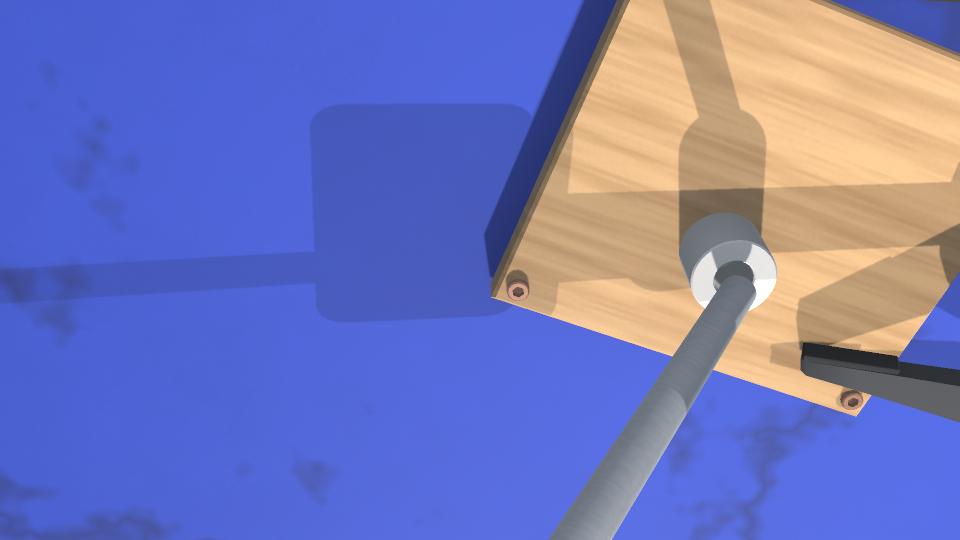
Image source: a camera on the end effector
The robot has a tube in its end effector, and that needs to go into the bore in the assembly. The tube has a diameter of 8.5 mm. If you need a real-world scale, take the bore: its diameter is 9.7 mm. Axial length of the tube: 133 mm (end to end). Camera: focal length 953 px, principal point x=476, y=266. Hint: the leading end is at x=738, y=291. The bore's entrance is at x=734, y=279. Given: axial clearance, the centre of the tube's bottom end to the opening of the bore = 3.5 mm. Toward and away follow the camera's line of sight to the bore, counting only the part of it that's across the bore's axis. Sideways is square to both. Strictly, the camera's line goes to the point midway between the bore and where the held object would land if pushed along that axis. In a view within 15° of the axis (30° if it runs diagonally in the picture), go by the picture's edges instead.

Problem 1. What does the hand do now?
Tilt the tube's back end 25° to the right and 16° away from the viewer, pivoting on its leading end. Shift the tube 1 mm toward the viewer. Then push it straight in.
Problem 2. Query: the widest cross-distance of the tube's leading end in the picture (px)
36 px
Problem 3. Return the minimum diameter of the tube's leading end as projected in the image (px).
30 px
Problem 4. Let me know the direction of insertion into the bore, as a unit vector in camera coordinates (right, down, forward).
[0.00, -0.48, 0.88]
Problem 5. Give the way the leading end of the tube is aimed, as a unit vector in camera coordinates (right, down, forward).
[0.48, -0.41, 0.77]
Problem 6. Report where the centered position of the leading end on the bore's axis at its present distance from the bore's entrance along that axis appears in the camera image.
x=737, y=286
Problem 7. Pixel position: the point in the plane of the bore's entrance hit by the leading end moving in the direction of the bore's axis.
x=735, y=284
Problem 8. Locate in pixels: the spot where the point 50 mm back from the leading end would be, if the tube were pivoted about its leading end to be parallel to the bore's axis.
x=800, y=421
